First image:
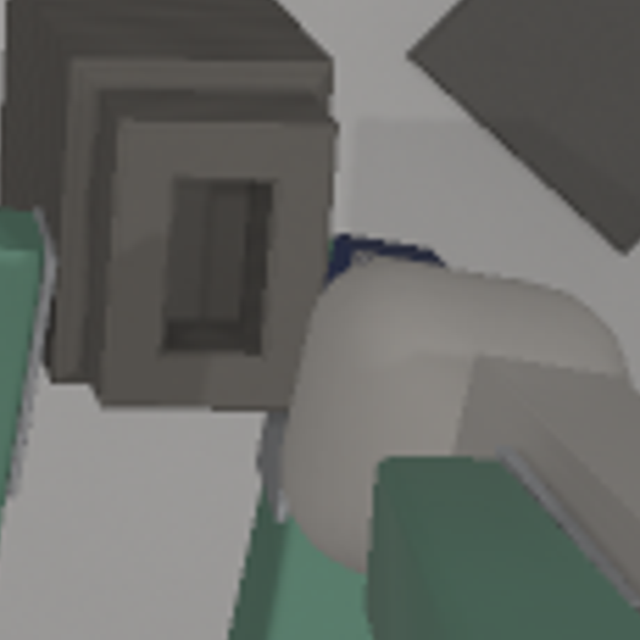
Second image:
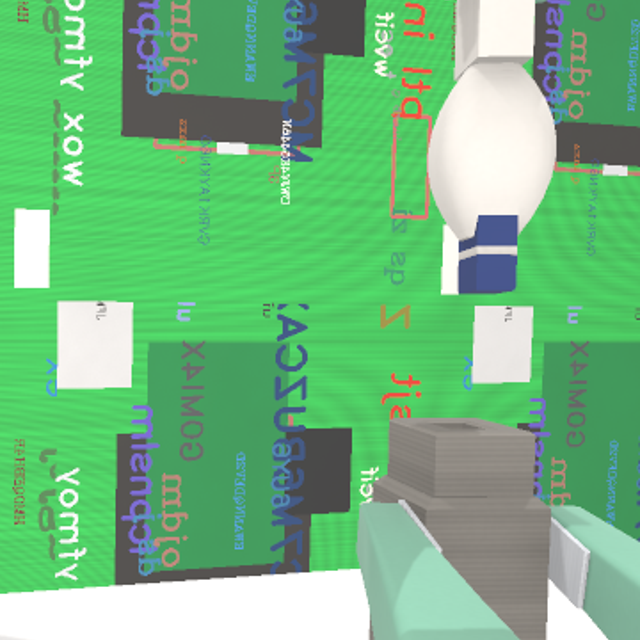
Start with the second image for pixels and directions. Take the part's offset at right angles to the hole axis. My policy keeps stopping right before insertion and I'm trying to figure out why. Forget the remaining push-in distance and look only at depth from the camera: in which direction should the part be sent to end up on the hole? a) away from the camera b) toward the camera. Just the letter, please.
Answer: b
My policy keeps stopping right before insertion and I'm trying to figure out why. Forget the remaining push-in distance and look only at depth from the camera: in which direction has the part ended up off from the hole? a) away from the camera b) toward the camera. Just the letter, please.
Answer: a
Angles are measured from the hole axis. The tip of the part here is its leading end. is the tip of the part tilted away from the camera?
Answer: no
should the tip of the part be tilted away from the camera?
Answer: yes
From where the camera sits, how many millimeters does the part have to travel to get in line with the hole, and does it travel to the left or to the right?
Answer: 2.8 mm, to the left
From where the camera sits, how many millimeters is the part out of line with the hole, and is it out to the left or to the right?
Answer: 2.8 mm, to the right
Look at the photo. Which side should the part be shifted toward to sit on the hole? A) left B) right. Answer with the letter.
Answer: A
